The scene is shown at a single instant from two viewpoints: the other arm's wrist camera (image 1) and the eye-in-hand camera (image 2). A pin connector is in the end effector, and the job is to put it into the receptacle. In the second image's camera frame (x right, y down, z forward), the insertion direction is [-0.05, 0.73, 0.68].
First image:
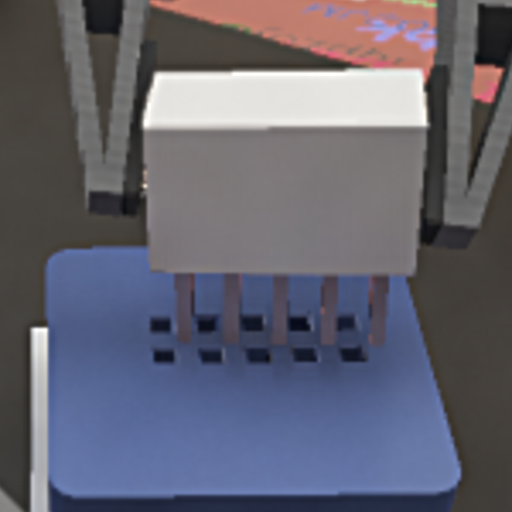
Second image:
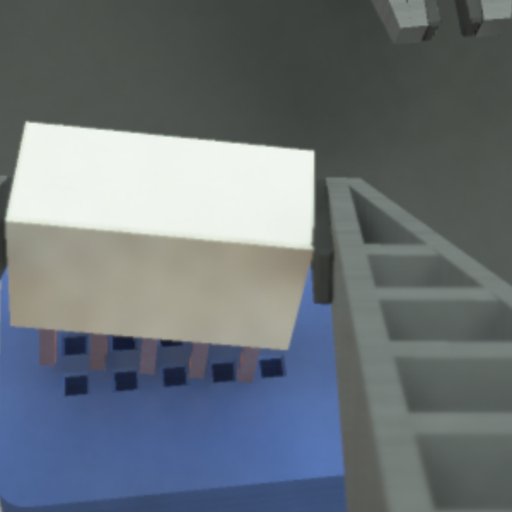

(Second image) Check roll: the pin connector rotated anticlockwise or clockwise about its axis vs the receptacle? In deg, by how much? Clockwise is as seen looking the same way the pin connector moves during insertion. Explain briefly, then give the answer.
Across its leading end, its midline runs from [44, 337] to [253, 355]
Matched to the receptacle, that would run from [42, 350] to [252, 341]
So it's rolled about 9° clockwise
Answer: 9° clockwise

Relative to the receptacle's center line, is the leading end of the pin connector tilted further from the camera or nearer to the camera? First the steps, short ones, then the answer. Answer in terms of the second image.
Leading end at [149, 346]
20 mm back along its center line: [161, 232]
If it were straight, that would be at [144, 216]
The difference has a component of 15.8 px nearer to the camera
At about 7.98 px/mm, that's 15.8 / 7.98 = 2.0 mm
Its back end leans asin(2.0 / 20) = 6° that way, so its leading end points further from the camera
Answer: Further

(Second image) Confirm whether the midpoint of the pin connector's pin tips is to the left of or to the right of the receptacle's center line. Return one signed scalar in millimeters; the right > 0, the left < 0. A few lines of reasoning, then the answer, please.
Leading end at [149, 346], receptacle at [172, 354]
Gap along the axis ≈ 1.8 mm
Pushed straight in, it lands at [149, 356]
Its miss has a component of 23.1 px to the left
Scale that way ≈ 9.54 px/mm
Offset = 23.1 / 9.54 = 2.4 mm
Answer: -2.4

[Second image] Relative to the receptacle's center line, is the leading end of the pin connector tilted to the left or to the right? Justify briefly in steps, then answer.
Leading end at [149, 346]
20 mm back along its center line: [161, 232]
If it were straight, that would be at [144, 216]
The difference has a component of 16.8 px to the right
At about 10.79 px/mm, that's 16.8 / 10.79 = 1.6 mm
Its back end leans asin(1.6 / 20) = 5° that way, so its leading end points to the left
Answer: Left

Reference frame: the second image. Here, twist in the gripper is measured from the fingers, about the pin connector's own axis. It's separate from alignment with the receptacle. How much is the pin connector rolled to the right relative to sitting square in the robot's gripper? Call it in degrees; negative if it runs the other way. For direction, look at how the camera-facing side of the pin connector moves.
-1
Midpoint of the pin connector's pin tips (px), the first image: [280, 326]
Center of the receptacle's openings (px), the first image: [256, 337]
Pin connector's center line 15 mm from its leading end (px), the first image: [282, 207]
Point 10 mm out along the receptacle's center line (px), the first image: [264, 267]
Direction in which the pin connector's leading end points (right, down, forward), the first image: [0.10, 0.78, 0.61]
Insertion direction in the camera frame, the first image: [0.03, 0.72, 0.69]
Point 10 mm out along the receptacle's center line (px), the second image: [171, 294]
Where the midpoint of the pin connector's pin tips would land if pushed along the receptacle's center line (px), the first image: [278, 338]
